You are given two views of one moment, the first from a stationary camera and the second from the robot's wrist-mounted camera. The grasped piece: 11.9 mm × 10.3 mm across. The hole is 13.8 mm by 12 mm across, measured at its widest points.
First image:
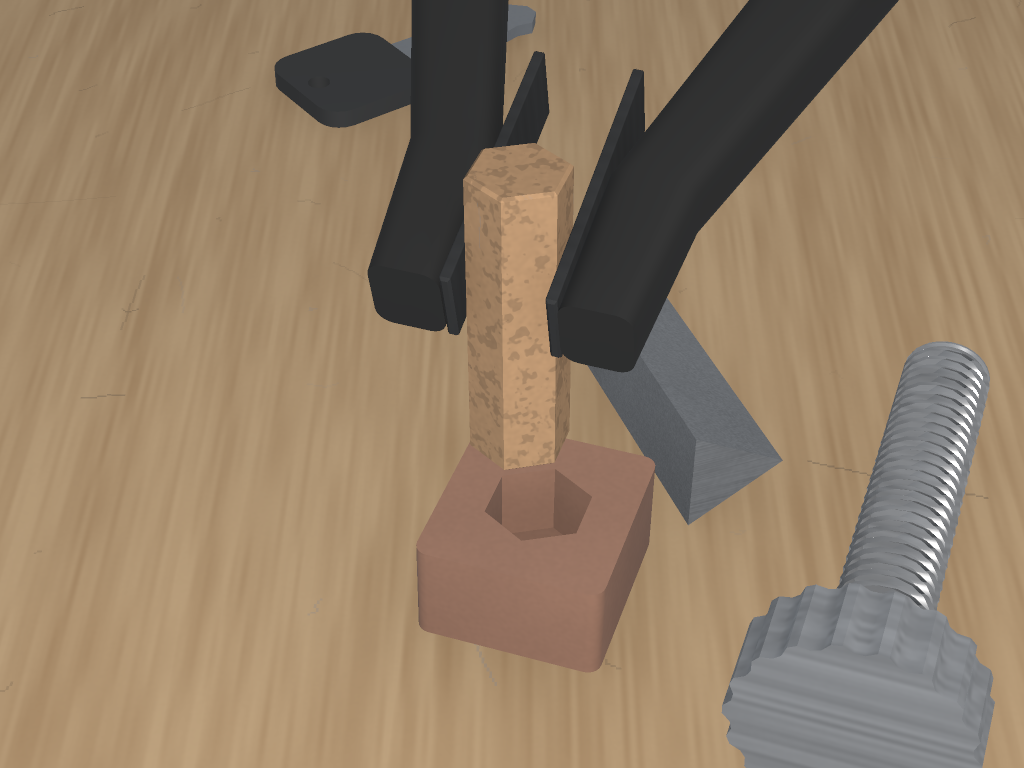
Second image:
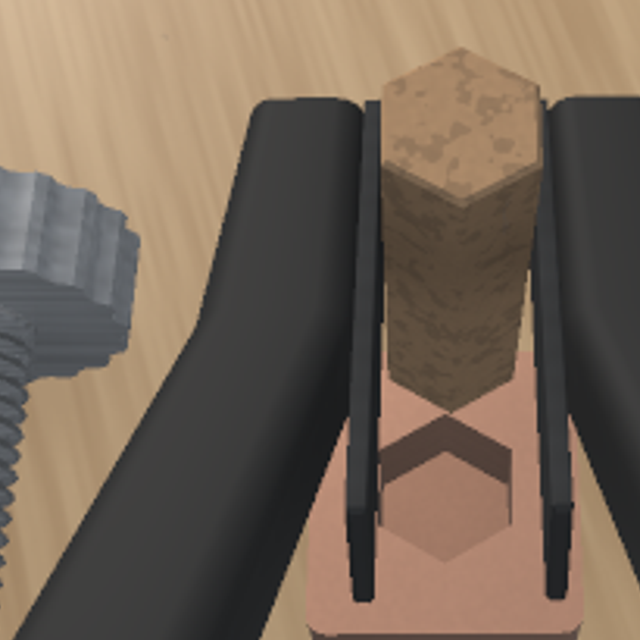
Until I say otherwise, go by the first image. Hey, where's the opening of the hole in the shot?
(538, 504)
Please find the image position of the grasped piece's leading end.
(520, 439)
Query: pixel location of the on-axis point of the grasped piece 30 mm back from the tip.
(519, 229)
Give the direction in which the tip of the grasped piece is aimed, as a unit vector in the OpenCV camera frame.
[0.01, 0.77, 0.63]
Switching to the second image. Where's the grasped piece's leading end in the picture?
(450, 347)
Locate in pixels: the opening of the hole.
(445, 486)
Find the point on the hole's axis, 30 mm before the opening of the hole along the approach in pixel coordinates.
(444, 359)
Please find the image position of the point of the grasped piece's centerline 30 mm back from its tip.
(459, 177)
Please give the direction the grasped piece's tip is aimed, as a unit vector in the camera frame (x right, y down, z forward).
[-0.04, 0.49, 0.87]
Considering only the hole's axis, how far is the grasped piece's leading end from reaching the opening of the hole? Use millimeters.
16.2 mm
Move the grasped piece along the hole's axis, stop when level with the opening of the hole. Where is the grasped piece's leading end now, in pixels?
(450, 415)
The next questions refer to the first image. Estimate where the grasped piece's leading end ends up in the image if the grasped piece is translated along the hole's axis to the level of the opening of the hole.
(518, 538)
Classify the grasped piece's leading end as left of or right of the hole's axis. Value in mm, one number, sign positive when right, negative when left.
-2.4
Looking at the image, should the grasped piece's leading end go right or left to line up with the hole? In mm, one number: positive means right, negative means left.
2.4
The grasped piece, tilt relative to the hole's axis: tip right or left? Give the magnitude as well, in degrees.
right, 0.9°
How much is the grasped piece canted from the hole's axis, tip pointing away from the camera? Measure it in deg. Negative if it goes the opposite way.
-0.5
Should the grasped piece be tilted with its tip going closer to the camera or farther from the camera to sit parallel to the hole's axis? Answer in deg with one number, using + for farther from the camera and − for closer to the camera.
0.5
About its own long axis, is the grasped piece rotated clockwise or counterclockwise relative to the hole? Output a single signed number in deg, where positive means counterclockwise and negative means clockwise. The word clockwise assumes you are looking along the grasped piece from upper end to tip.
0.3
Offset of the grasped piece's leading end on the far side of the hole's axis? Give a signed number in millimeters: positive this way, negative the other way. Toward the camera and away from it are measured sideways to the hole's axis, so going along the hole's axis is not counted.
-6.3
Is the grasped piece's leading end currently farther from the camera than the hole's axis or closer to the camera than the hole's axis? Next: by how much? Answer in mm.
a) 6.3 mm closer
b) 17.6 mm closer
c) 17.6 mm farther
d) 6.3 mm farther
a
